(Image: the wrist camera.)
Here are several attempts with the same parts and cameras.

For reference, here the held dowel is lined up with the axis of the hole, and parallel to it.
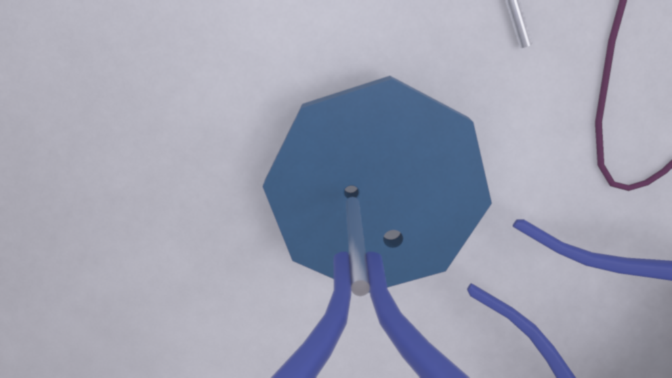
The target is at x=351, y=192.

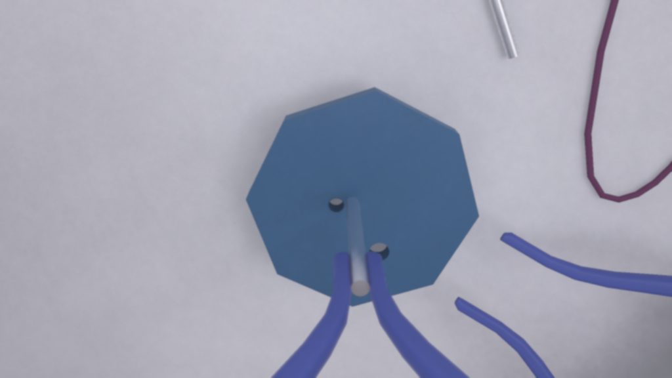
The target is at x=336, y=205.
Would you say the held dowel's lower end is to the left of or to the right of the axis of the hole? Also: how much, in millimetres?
Right, 5.6 mm
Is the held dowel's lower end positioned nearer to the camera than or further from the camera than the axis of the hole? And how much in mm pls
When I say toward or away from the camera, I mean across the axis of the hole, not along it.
Nearer, 2.7 mm
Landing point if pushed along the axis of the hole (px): x=351, y=197
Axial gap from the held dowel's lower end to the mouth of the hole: 4.9 mm

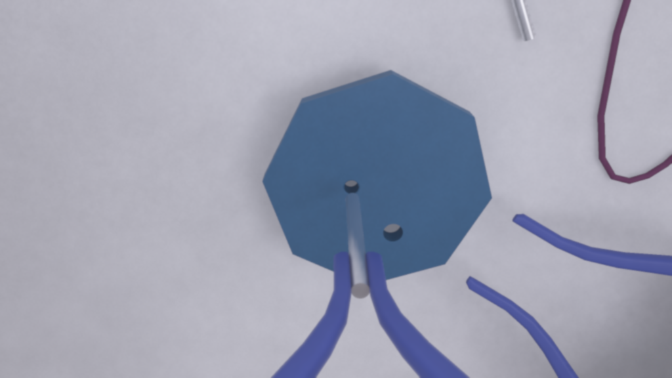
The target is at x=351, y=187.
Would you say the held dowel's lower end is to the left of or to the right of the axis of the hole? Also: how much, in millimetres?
0.0 mm
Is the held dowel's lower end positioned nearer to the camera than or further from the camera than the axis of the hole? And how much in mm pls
Nearer, 0.2 mm
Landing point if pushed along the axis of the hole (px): x=351, y=187
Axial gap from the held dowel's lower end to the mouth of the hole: 9.6 mm

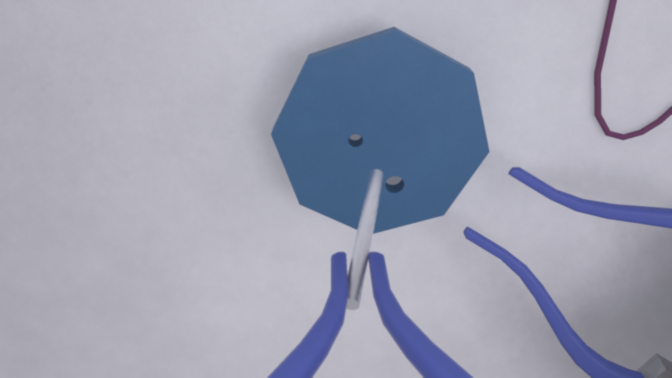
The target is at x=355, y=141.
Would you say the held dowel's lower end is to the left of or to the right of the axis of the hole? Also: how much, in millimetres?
Right, 6.1 mm
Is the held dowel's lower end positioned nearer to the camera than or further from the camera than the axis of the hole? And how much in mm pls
Further, 0.9 mm
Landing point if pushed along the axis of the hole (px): x=372, y=141
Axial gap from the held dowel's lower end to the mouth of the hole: 27.5 mm

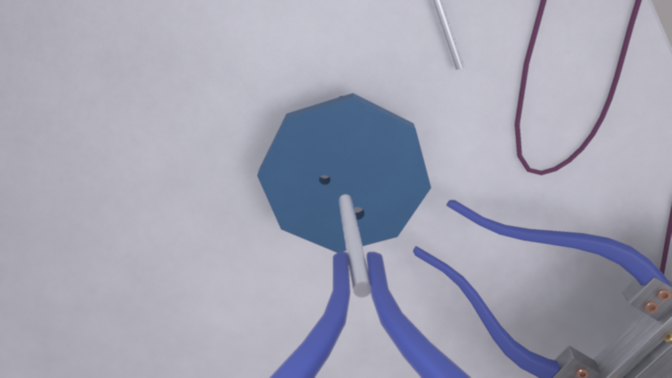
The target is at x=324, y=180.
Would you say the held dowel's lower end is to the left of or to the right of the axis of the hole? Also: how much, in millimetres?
Right, 8.1 mm
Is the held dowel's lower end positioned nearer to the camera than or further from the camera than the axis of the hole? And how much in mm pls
Nearer, 25.5 mm
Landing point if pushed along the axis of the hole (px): x=342, y=129
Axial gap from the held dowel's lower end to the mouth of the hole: 63.0 mm

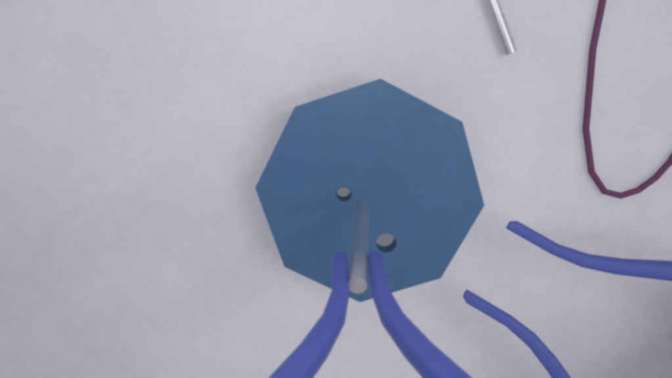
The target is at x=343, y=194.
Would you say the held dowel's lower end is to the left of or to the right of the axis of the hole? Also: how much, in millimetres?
Right, 6.2 mm
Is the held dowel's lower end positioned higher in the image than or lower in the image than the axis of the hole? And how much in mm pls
Lower, 2.1 mm
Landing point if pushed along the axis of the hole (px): x=361, y=200
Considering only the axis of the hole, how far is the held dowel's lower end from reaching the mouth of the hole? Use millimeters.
Hard to tell from nearly end-on: probably 0 to 19 mm. A look from the side would settle it.

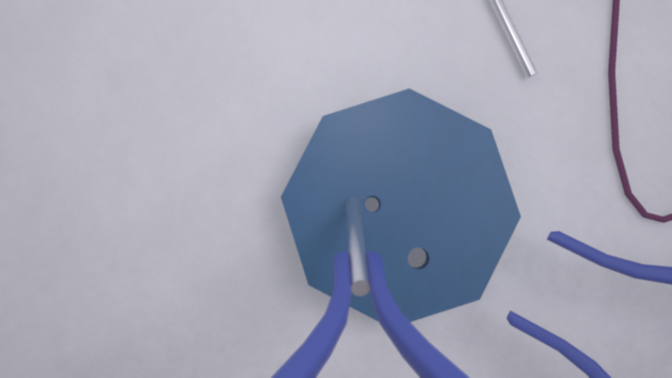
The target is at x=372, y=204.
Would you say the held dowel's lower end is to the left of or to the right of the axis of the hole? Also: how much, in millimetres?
Left, 6.9 mm
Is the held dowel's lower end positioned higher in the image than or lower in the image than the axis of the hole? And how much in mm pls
Higher, 0.3 mm
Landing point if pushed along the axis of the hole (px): x=352, y=203
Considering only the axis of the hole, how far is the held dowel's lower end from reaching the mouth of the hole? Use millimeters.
Hard to tell from nearly end-on: probably 0 to 11 mm. A look from the side would settle it.

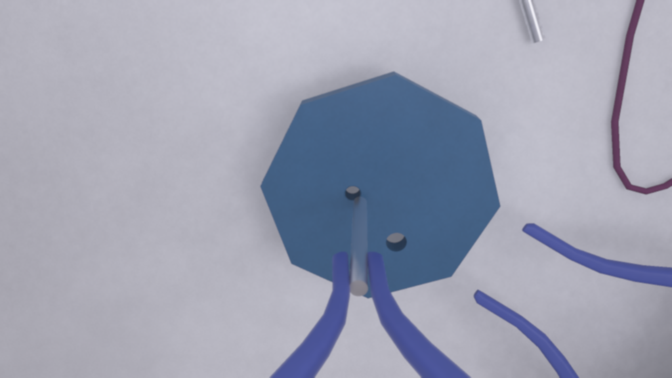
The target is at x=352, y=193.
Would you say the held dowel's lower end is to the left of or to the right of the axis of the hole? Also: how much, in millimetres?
Right, 2.3 mm
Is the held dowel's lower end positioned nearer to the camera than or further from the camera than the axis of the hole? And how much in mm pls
Further, 2.6 mm
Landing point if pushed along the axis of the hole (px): x=359, y=200
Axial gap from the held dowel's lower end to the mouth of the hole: 1.9 mm
